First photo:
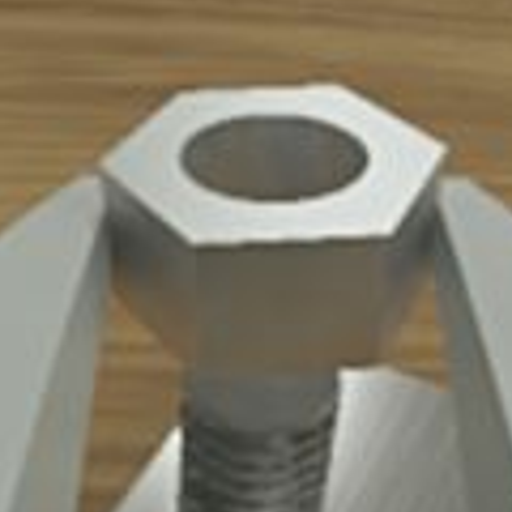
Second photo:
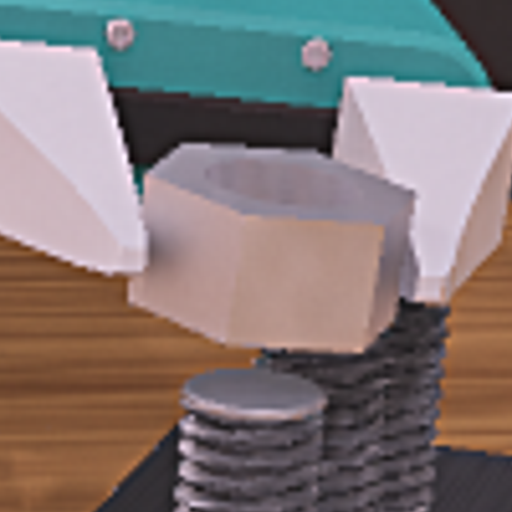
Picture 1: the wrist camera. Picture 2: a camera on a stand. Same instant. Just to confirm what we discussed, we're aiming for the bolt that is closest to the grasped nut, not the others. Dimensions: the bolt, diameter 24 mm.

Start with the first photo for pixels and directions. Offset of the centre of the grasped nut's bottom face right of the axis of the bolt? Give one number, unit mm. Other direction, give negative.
0.1

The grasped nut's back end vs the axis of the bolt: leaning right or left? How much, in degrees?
left, 5 degrees

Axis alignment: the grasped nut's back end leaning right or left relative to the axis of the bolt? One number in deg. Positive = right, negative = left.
-5

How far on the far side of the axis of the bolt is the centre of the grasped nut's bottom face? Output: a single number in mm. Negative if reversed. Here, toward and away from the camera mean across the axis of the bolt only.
2.6

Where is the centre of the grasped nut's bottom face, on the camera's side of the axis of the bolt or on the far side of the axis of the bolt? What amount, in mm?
far side, 2.6 mm

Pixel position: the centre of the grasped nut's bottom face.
(273, 286)

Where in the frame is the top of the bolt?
(263, 373)

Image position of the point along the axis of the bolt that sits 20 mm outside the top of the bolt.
(275, 258)

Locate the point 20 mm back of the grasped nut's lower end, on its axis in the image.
(274, 157)

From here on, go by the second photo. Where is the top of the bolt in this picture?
(254, 388)

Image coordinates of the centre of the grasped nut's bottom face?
(261, 310)

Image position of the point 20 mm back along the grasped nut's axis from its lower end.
(282, 185)

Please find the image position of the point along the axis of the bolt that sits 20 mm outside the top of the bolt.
(264, 265)

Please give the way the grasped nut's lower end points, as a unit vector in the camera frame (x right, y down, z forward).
[-0.13, 0.86, 0.49]

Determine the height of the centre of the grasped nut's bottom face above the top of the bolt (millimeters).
13.5 mm

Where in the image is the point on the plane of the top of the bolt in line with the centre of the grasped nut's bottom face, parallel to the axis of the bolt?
(255, 393)

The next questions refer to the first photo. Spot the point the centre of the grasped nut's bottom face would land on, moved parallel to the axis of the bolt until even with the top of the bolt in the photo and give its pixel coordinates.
(265, 361)
